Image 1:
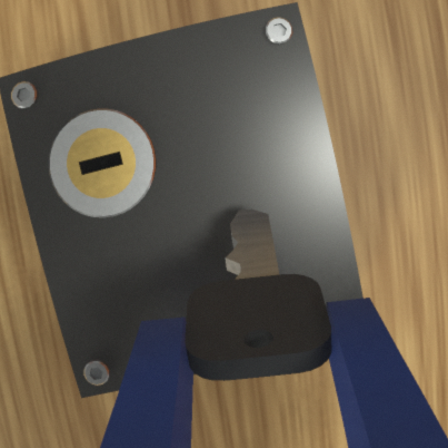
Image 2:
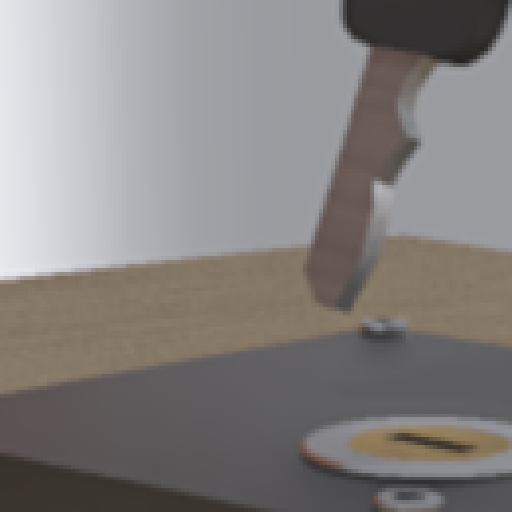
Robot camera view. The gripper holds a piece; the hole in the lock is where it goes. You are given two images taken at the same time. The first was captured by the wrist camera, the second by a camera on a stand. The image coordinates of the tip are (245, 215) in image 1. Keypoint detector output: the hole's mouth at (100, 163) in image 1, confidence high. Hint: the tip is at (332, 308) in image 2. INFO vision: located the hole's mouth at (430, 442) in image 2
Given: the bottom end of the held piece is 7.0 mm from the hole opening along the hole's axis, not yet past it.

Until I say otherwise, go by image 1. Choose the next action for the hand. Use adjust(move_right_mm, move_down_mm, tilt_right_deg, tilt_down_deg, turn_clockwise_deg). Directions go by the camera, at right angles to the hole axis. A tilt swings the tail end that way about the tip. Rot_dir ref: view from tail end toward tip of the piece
adjust(-29.5, -10.3, 0, -20, -6)
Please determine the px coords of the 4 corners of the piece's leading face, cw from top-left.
(238, 210), (251, 209), (252, 220), (239, 221)
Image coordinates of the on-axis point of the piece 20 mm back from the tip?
(251, 266)
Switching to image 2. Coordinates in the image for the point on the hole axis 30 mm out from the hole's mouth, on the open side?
(434, 103)
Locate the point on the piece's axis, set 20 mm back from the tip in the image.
(390, 117)
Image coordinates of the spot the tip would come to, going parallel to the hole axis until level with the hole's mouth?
(332, 377)
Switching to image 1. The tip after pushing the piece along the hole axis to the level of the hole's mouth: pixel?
(243, 212)
